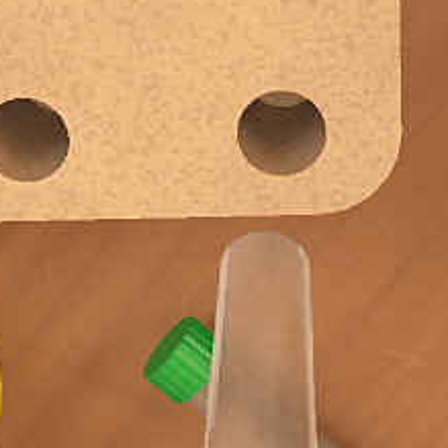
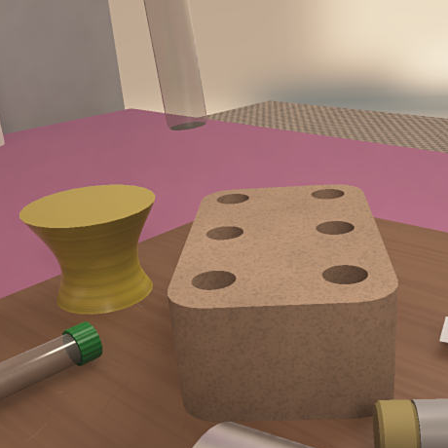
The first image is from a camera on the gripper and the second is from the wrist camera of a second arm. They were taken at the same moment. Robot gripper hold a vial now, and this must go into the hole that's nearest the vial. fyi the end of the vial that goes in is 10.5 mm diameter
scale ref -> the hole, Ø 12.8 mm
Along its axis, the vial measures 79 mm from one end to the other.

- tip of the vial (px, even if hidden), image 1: x=265, y=267
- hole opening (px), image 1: x=281, y=133
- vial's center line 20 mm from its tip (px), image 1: x=262, y=353
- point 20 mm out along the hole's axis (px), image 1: x=281, y=179
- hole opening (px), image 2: x=213, y=280
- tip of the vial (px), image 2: x=187, y=125
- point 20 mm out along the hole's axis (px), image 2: x=206, y=213
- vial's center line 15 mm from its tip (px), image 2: x=177, y=65
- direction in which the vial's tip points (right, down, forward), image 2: [0.13, 0.90, 0.42]
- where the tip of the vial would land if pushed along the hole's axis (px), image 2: x=204, y=277
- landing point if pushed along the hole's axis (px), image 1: x=269, y=151
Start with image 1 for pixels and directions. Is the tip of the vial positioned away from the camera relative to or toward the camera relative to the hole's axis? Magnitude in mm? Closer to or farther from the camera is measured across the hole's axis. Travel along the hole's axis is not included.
away, 3 mm
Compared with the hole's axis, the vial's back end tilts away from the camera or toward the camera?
away
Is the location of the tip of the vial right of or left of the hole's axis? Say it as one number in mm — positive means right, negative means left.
-2
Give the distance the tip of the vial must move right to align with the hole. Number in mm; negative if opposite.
2
